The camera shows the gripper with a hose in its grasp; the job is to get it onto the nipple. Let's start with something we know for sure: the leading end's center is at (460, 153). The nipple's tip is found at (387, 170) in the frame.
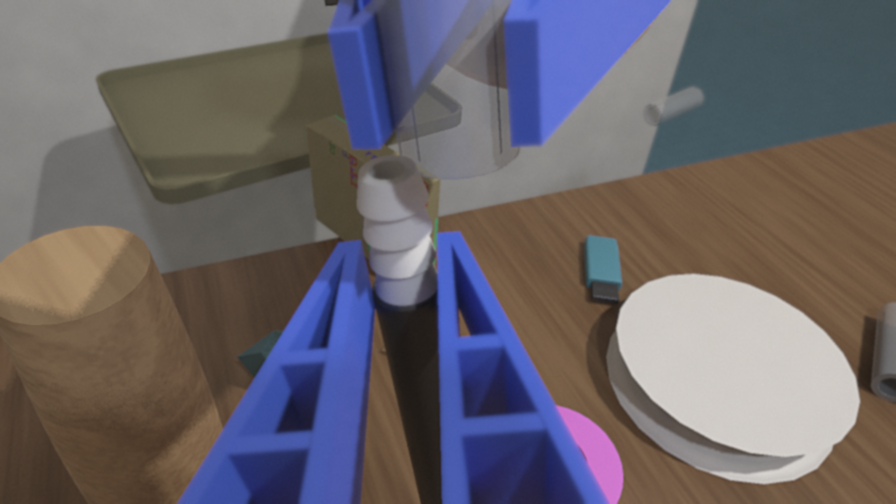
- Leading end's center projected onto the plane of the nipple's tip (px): (462, 180)
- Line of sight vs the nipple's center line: 60 deg
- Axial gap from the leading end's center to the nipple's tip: 4.4 mm
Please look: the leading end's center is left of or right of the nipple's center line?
Right
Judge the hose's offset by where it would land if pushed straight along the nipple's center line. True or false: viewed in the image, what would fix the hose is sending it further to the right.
False
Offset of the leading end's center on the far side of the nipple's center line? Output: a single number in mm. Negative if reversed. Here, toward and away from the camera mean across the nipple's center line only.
-5.7
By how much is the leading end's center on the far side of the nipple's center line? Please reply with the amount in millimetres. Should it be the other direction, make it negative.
-5.7
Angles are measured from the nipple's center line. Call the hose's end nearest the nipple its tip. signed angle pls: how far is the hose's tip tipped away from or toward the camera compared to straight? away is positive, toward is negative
-5°
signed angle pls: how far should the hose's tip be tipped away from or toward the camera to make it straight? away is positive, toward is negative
+5°
